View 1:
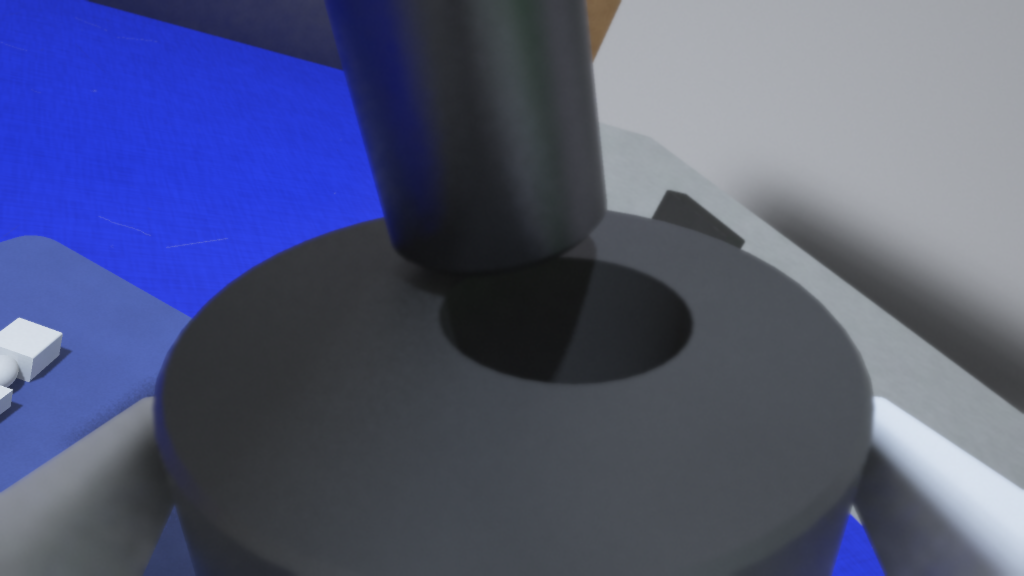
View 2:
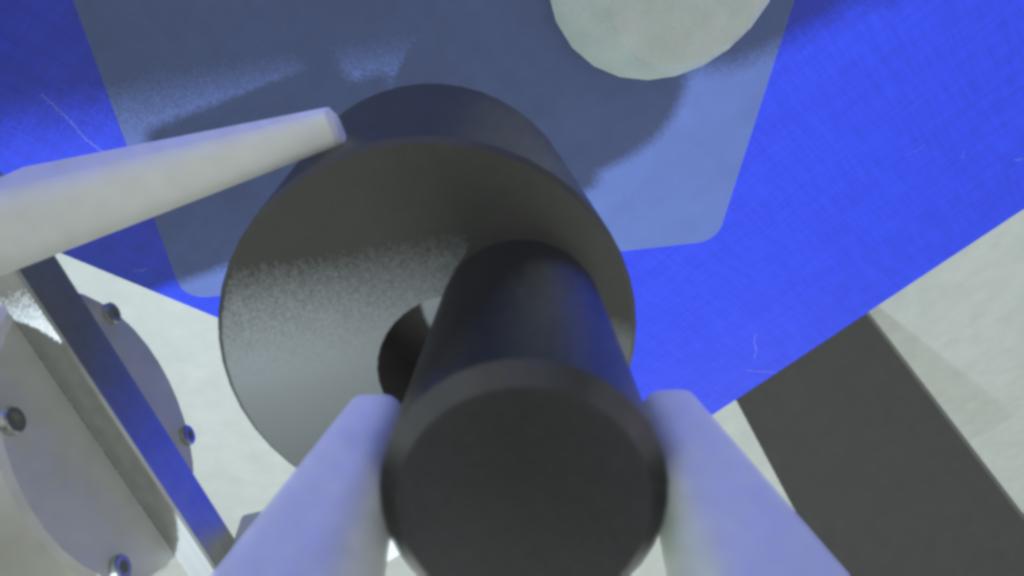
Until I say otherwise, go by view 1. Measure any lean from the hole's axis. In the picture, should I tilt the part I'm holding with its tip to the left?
Yes

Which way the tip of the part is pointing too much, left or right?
It points too much to the right.

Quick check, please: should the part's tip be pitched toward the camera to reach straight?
Yes

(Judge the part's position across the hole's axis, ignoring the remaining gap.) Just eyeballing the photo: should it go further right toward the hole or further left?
It should go further right.

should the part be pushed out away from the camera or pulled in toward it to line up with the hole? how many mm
pulled in toward the camera, 14.5 mm

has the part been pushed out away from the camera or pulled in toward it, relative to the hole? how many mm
pushed out away from the camera, 14.5 mm
